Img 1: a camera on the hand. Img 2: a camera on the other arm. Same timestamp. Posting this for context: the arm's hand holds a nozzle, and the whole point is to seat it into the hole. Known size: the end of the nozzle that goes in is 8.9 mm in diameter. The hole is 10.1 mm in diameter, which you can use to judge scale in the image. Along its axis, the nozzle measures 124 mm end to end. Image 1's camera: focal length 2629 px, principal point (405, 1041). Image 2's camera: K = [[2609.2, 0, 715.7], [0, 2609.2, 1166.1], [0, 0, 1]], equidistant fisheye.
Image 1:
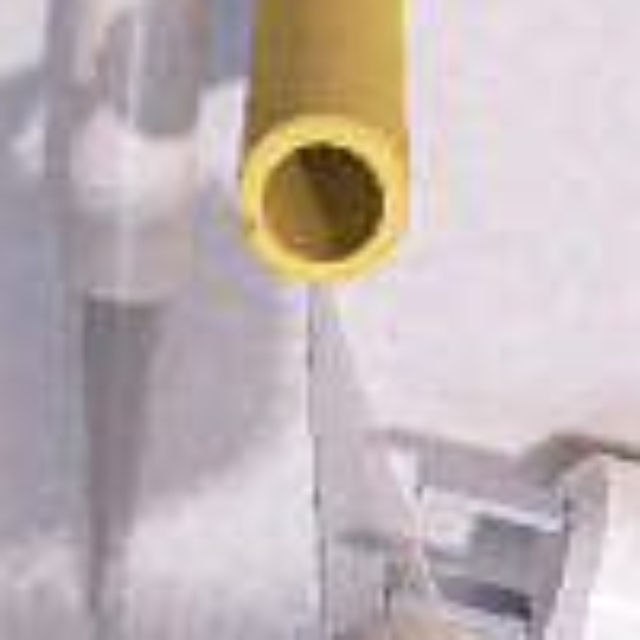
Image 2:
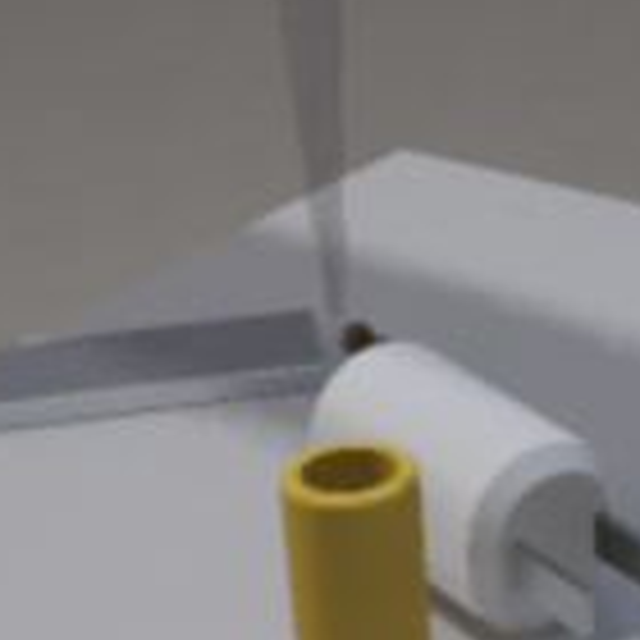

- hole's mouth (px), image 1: (323, 203)
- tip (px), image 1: (317, 291)
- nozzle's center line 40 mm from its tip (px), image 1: (375, 592)
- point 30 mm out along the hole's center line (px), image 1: (318, 370)
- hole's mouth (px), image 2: (348, 470)
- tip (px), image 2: (336, 314)
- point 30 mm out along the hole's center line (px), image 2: (327, 190)
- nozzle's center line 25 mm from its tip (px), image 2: (312, 62)
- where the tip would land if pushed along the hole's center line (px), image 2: (349, 471)
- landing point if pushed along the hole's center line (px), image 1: (319, 201)
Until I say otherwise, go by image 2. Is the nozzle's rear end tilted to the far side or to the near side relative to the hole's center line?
far side
